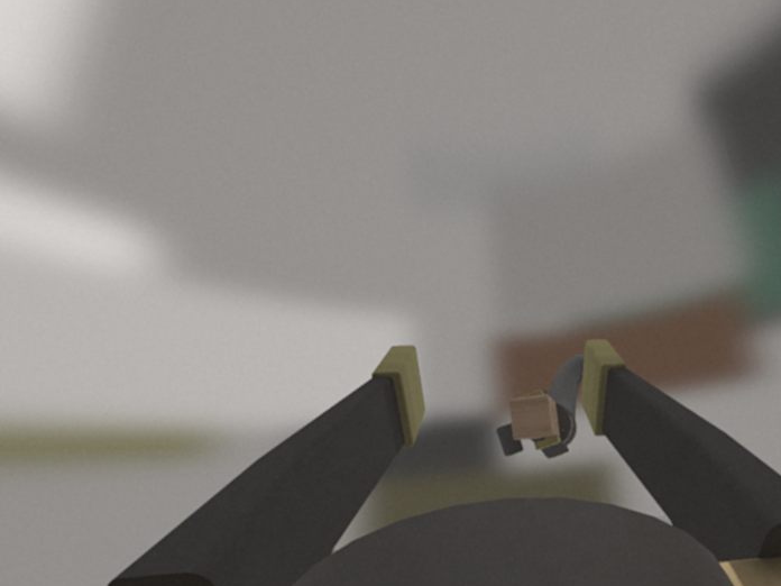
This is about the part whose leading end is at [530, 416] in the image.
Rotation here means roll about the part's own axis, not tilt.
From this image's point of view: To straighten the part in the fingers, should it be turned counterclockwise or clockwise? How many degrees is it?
Counterclockwise, 12 degrees
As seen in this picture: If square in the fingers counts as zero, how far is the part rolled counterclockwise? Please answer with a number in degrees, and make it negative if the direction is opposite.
-12
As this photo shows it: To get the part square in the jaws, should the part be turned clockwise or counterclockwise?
Counterclockwise
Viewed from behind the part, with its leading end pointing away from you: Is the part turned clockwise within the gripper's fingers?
No
